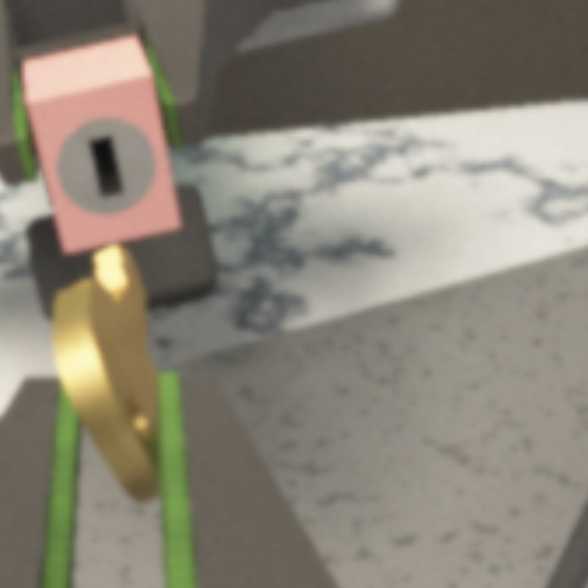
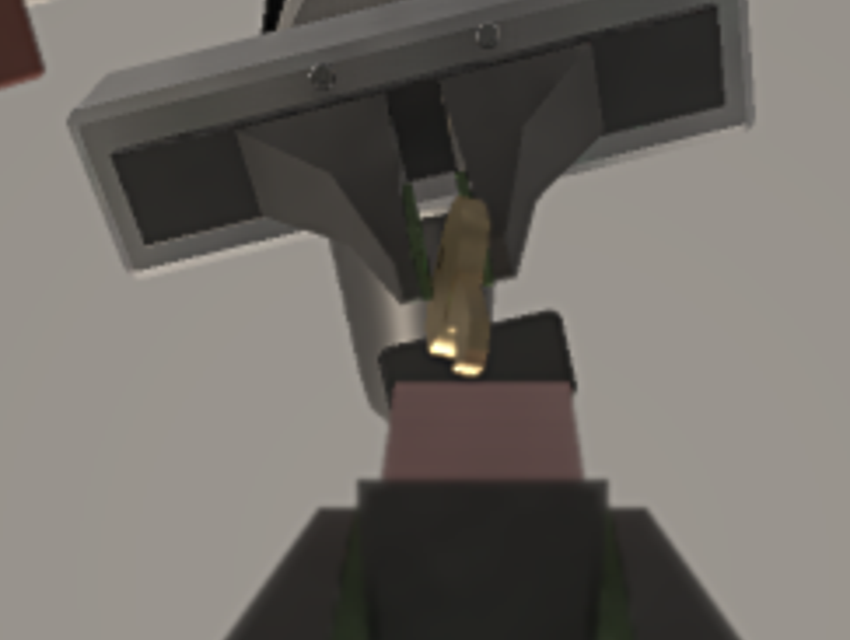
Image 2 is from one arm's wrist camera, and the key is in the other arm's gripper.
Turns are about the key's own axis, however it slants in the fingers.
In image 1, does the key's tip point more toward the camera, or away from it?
Away
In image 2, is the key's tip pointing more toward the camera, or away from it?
Toward
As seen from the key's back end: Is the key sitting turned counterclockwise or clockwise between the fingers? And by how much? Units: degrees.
Counterclockwise, 27 deg
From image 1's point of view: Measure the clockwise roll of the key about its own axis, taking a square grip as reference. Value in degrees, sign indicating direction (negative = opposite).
-27
